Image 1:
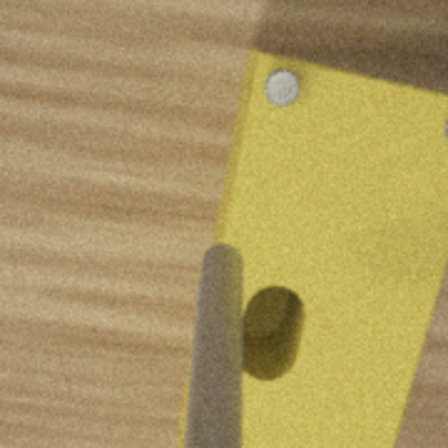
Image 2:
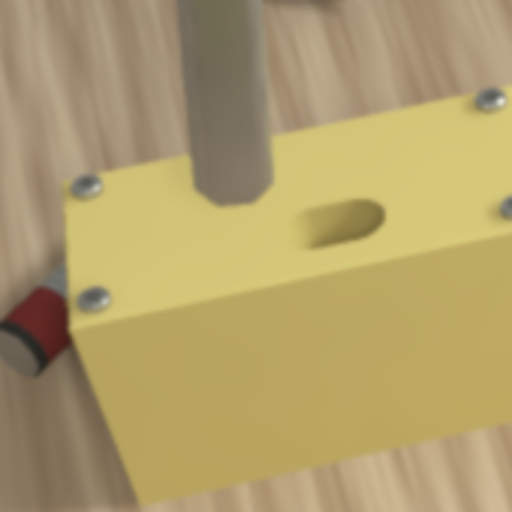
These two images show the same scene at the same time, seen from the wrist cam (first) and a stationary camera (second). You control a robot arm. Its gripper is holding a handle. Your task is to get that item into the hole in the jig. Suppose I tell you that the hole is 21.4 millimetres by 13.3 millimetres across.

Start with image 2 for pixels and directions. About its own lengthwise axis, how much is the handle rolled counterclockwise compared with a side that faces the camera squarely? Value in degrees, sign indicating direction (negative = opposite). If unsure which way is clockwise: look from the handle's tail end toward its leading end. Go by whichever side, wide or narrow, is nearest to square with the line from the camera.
5
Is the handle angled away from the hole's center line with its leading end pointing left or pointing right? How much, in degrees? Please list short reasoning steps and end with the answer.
Leading end at x=235, y=198
30 mm back along its center line: x=224, y=70
If it were straight, that would be at x=194, y=74
The difference has a component of 30.1 px right
At about 5.51 px/mm, that's 30.1 / 5.51 = 5.5 mm
Its tail end leans asin(5.5 / 30) = 11° that way, so its leading end points left
Answer: left, 11 degrees
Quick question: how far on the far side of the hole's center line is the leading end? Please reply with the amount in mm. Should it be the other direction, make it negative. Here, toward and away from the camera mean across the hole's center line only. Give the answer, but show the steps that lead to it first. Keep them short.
Image 2: leading end at x=235, y=198, hole at x=333, y=224
Image 1: leading end at x=220, y=274, hole at x=271, y=334
Let g be the gap along the axis, d the offset away from image 2's camera, and s the offset to the right in image 2
s ≈ -16.8 mm
In image 2 it looks 9.5 mm out along the axis: 0.78 g + 0.62 d + 0.01 s = 9.5
In image 1 it looks -6.8 mm across the axis (right is positive): 0.95 d - 0.32 s = -6.8
Solving: g = 22.6 mm, d = -12.8 mm
Answer: -12.8
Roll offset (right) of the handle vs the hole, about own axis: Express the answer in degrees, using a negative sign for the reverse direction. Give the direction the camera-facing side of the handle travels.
3
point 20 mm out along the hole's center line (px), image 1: x=277, y=362
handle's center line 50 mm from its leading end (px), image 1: x=213, y=414
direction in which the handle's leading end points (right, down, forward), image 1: [0.00, -0.57, 0.82]
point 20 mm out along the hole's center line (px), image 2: x=311, y=147
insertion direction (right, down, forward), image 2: [0.08, 0.69, 0.72]
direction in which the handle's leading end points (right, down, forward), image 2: [-0.10, 0.72, 0.69]
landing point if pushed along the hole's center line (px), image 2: x=264, y=286
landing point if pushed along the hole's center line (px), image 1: x=218, y=250
